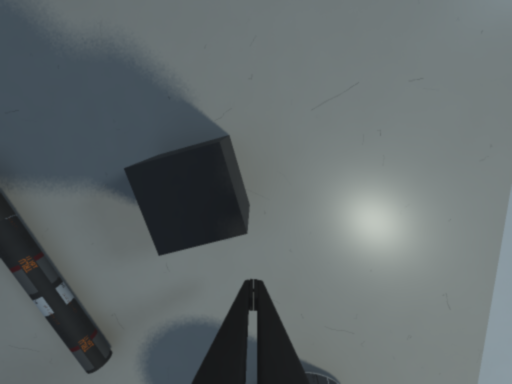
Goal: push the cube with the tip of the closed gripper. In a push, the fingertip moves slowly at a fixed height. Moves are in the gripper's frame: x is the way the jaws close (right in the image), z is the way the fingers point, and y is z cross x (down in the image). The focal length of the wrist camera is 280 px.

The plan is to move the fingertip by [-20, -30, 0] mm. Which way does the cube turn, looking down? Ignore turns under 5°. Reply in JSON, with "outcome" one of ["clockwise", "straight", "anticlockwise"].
{"outcome": "straight"}

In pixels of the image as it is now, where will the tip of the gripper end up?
[210, 223]

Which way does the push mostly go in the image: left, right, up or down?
up
